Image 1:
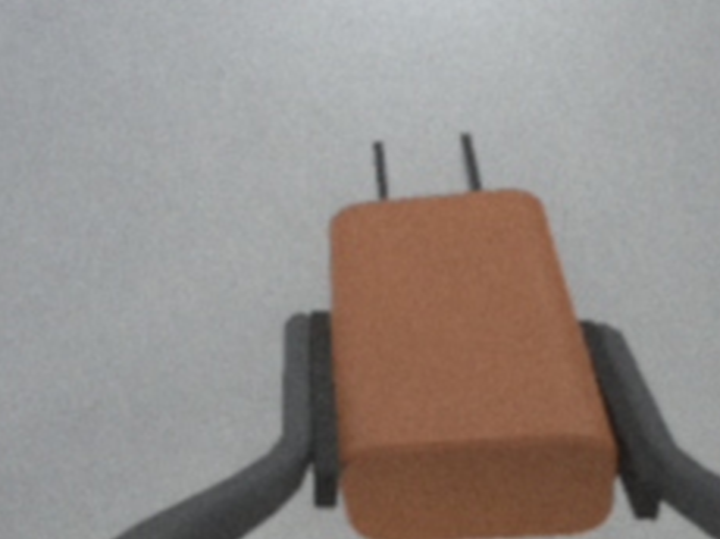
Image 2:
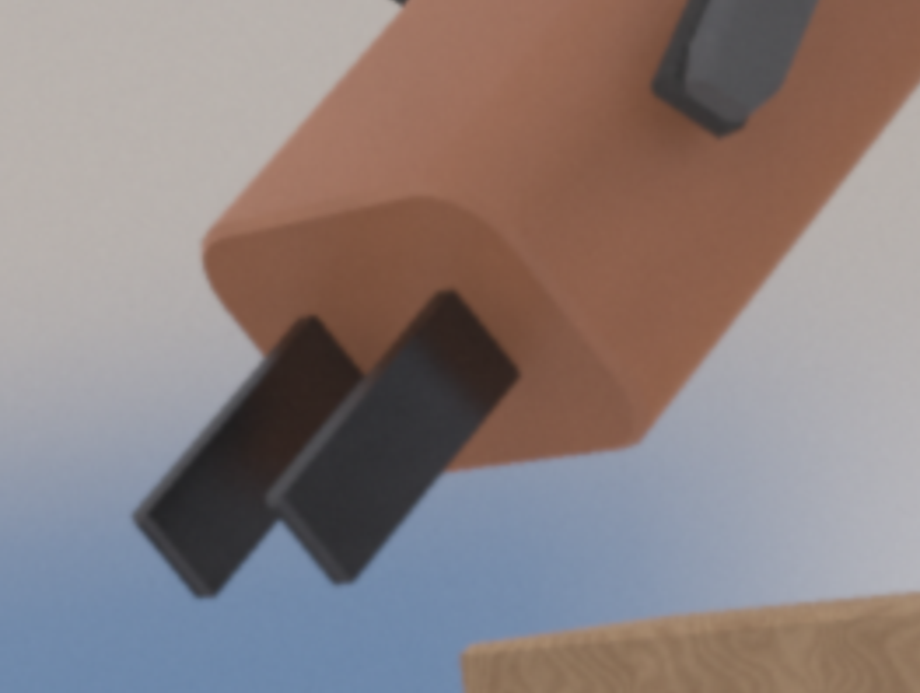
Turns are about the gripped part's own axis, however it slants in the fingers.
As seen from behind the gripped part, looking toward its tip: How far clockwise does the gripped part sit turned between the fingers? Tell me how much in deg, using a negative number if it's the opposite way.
-10.4
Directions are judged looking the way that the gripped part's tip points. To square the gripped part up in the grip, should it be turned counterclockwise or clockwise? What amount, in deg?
clockwise, 10.4 degrees
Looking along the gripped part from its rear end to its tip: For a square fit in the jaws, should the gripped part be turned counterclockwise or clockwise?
clockwise
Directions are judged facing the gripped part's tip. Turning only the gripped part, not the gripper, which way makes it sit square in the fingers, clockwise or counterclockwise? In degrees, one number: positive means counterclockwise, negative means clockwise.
10.4
